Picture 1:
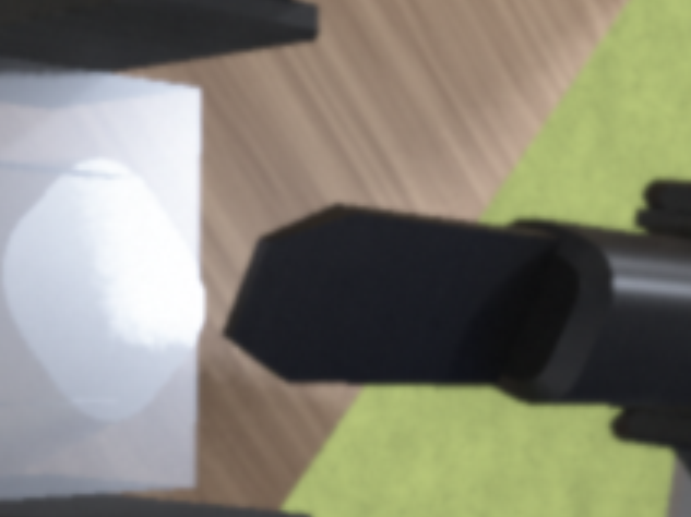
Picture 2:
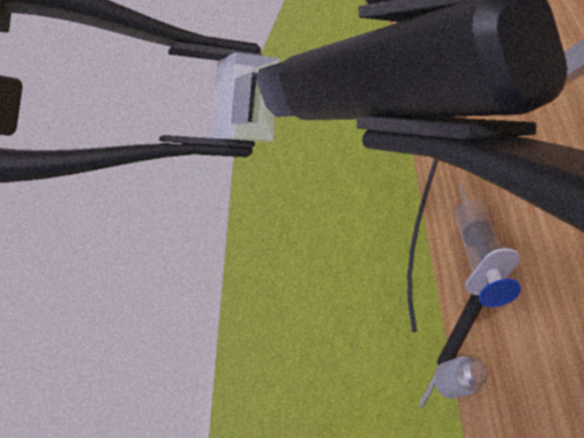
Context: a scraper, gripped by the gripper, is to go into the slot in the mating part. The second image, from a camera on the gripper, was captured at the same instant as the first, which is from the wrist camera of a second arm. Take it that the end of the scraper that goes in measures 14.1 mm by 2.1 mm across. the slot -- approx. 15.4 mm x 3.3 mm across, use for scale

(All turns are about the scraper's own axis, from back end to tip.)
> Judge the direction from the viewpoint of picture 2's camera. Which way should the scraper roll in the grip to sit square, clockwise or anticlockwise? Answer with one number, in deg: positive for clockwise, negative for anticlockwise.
20
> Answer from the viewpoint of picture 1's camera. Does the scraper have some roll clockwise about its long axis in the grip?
Yes
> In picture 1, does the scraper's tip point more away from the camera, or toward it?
Toward
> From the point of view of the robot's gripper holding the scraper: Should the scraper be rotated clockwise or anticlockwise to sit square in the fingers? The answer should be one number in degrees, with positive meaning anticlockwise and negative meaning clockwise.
-20
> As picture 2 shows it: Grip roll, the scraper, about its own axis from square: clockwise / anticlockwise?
Anticlockwise
